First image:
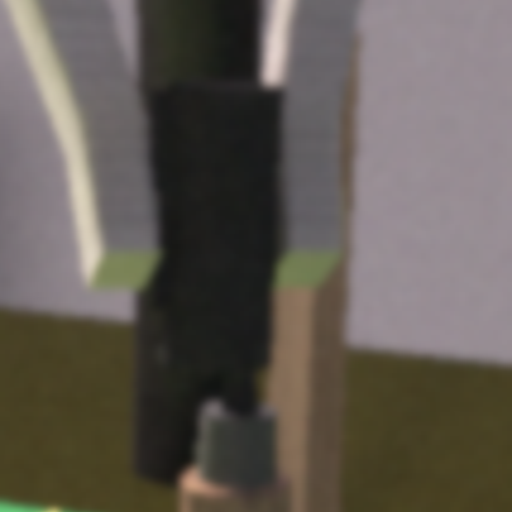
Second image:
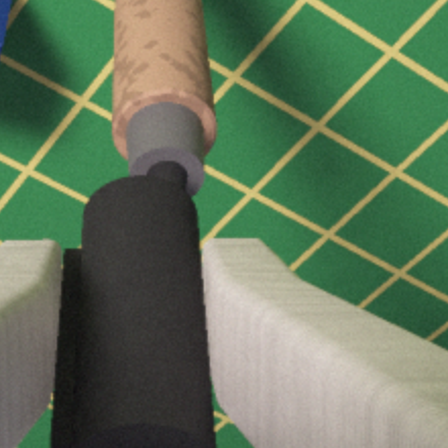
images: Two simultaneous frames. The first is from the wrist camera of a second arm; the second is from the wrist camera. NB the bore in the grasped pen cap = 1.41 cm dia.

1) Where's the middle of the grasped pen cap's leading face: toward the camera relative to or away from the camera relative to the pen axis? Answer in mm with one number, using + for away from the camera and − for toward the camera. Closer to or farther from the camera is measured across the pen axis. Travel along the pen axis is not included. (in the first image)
-2.3

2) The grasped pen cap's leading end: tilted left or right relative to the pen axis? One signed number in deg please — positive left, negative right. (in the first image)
0

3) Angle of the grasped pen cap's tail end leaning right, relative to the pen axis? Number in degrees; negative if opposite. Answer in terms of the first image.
0
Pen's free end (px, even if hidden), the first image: (241, 364)
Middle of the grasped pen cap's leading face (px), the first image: (217, 362)
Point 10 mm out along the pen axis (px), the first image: (244, 303)
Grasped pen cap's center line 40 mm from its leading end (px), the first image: (225, 109)
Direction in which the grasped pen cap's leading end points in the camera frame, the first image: [-0.04, 0.98, 0.18]
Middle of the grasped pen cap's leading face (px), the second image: (140, 218)
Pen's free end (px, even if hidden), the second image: (168, 207)
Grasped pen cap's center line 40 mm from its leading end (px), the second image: (143, 441)
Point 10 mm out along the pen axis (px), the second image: (170, 253)
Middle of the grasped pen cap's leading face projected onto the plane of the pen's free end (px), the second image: (140, 214)
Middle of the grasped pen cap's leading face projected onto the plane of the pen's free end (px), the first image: (217, 367)
